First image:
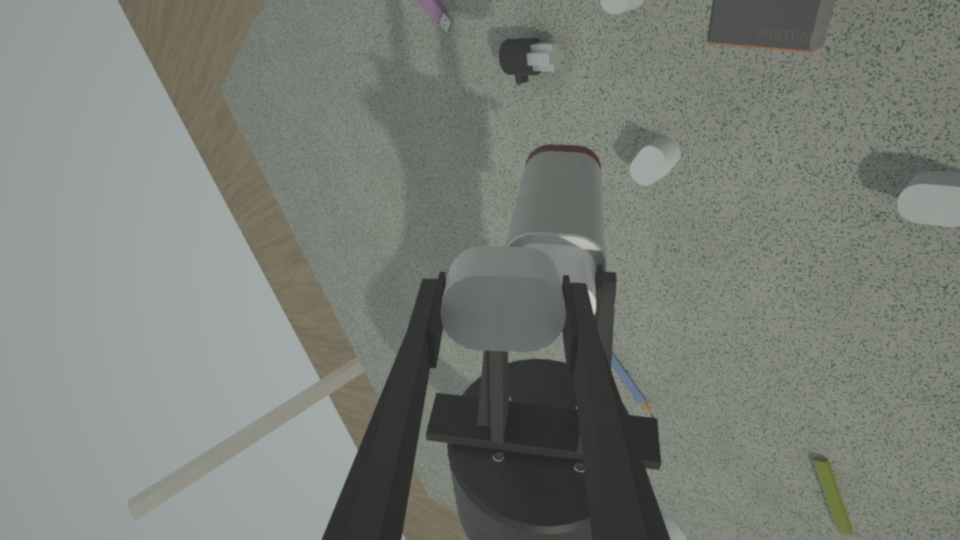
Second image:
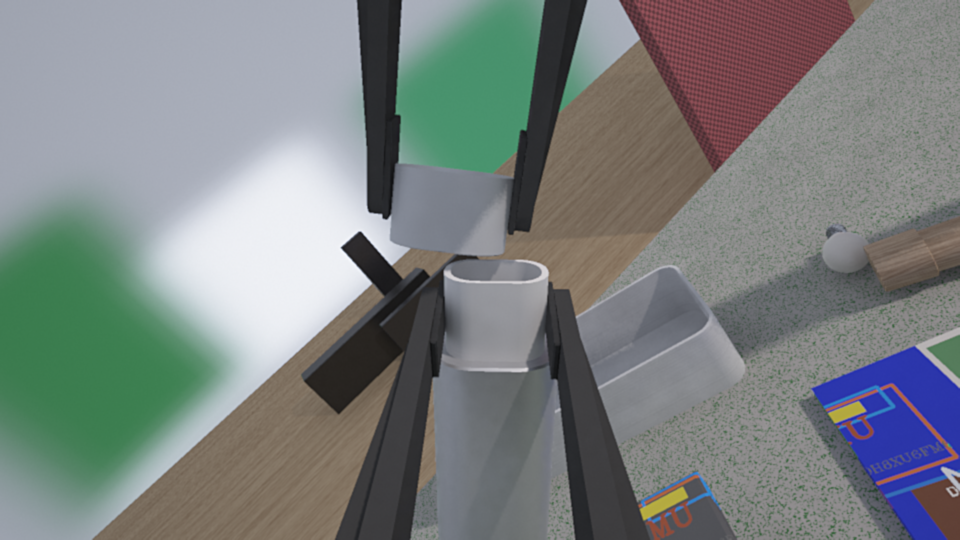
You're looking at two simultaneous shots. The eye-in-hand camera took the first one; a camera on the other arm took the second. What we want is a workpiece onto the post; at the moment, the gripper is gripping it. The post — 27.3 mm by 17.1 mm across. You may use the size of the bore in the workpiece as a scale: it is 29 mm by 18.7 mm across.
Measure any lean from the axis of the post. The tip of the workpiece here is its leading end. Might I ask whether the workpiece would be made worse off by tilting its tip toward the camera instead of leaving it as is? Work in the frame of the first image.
No
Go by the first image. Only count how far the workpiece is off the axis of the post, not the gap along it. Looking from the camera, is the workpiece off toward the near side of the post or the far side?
Near side
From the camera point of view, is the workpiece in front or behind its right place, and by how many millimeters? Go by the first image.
In front, 8.4 mm
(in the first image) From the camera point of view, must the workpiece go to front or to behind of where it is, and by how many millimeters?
To behind, 8.4 mm
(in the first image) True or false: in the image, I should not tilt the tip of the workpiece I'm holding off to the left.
True
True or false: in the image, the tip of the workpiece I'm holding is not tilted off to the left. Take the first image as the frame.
False
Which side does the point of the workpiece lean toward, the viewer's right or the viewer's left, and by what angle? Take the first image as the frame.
The viewer's left, 6°
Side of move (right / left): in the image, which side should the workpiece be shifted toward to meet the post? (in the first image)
Right
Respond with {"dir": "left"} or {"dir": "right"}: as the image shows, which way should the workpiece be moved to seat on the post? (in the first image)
{"dir": "right"}
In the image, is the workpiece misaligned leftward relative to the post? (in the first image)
Yes
